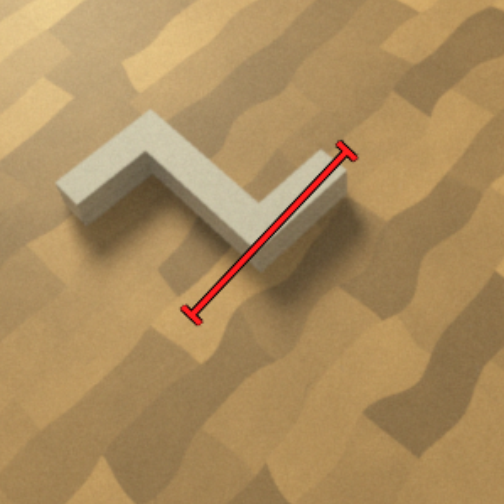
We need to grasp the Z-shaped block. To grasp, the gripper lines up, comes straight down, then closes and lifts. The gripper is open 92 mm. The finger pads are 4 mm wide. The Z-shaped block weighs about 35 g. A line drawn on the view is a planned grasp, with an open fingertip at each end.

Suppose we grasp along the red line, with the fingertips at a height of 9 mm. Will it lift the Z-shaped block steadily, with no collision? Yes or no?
Yes
